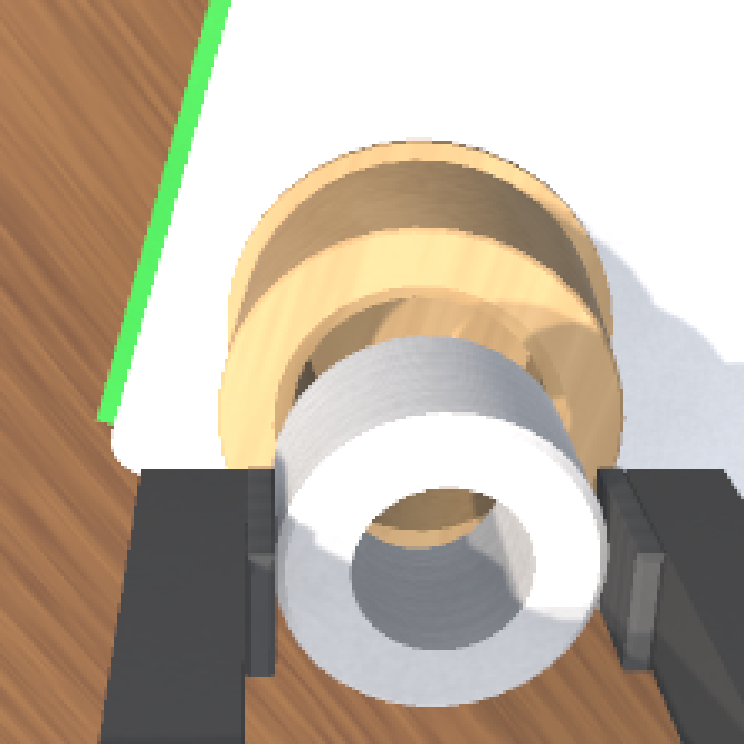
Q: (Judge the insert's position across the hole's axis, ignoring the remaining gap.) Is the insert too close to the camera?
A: Yes.
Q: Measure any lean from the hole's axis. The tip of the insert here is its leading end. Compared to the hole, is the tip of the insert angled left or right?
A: Left.
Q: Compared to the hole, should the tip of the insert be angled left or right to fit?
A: Right.
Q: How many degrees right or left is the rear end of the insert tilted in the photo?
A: 5° right.
